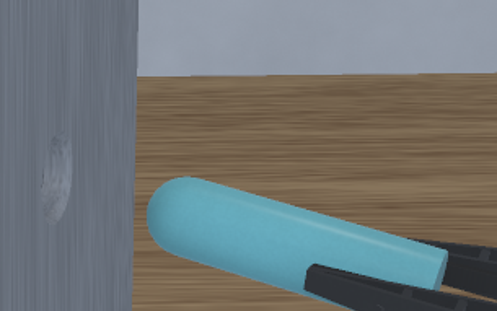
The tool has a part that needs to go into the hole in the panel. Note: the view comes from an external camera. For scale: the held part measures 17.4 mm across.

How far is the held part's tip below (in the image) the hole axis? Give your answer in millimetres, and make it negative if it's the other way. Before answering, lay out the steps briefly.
Tip at (149, 205), hole at (57, 177)
Gap along the axis ≈ 22.9 mm
Pushed straight in, it lands at (50, 194)
Its miss has a component of 17.6 px toward the bottom of the picture
Scale that way ≈ 4.45 px/mm
Offset = 17.6 / 4.45 = 4.0 mm
So: 4.0

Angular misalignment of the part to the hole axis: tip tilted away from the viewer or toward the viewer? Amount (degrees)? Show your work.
If it were straight, the part would be seen about 76° from end-on
It's seen about 76° from end-on
Its back end leans 76 - 76 = 0°
So: 0°

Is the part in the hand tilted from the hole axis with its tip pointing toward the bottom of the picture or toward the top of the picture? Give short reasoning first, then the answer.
Tip at (149, 205)
50 mm back along its center line: (376, 273)
If it were straight, that would be at (385, 231)
The difference has a component of 43.0 px toward the bottom of the picture
At about 4.84 px/mm, that's 43.0 / 4.84 = 8.9 mm
Its back end leans asin(8.9 / 50) = 10° that way, so its tip points toward the top of the picture
So: up

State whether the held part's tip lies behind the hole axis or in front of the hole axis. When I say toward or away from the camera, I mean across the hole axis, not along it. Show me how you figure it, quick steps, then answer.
Tip at (149, 205), hole at (57, 177)
Gap along the axis ≈ 22.9 mm
Pushed straight in, it lands at (50, 194)
Its miss has a component of 5.3 px toward the viewer
Scale that way ≈ 1.37 px/mm
Offset = 5.3 / 1.37 = 3.9 mm
So: in front

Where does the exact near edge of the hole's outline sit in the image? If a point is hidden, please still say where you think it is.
(44, 176)

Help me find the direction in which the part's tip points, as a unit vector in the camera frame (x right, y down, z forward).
[-0.89, -0.27, 0.37]
